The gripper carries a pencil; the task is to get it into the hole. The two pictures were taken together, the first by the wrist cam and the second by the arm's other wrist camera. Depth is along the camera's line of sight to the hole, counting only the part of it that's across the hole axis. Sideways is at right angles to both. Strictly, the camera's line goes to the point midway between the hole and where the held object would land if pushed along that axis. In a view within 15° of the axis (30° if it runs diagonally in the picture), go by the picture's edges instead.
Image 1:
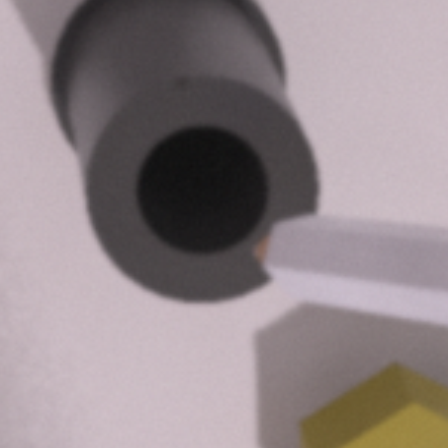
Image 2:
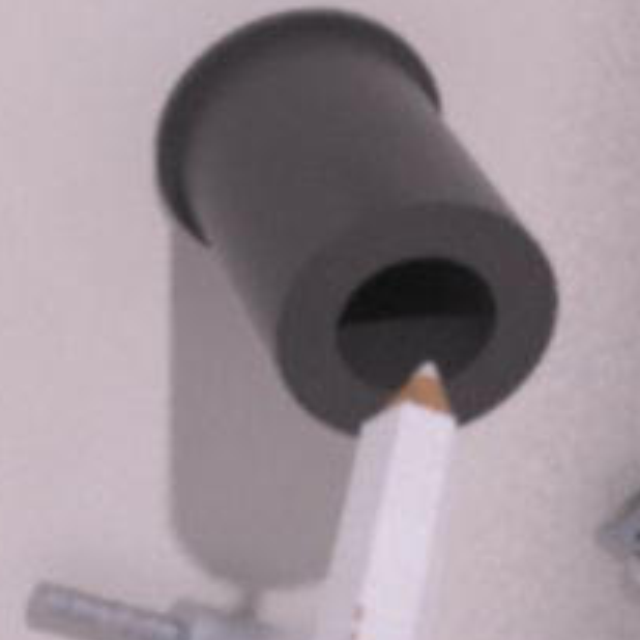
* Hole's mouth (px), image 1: (202, 190)
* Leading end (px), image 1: (257, 250)
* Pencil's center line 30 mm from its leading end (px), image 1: (385, 267)
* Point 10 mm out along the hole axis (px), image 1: (212, 220)
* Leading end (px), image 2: (428, 367)
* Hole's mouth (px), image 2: (415, 325)
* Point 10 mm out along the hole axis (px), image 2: (448, 375)
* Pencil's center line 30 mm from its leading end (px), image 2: (384, 578)
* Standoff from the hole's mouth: 1.4 cm
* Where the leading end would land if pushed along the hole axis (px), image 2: (383, 295)
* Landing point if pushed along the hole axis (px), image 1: (241, 206)
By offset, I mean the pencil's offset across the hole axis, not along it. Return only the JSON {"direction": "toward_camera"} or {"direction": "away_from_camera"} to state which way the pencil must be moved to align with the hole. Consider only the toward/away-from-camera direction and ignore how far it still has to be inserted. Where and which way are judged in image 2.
{"direction": "away_from_camera"}
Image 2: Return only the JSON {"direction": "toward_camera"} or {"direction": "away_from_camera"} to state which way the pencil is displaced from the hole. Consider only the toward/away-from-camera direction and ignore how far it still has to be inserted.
{"direction": "toward_camera"}
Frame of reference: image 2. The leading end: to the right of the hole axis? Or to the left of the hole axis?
Left
